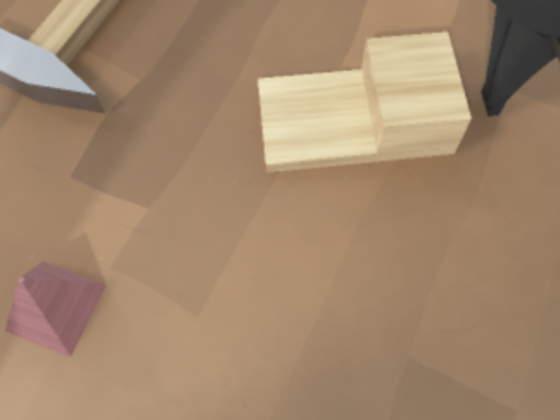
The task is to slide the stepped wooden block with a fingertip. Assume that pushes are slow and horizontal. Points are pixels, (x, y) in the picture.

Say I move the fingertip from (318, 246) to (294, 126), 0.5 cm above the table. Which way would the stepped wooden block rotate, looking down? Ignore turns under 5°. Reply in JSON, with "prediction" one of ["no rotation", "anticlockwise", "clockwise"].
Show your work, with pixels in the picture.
In the picture, it goes mostly up.
The center of mass is at (386, 102). Projected to the push's height, it's at (384, 113).
The push's line passes left of the center of mass.
Pushing up, left of the center of mass, turns it clockwise.
Answer: {"prediction": "clockwise"}
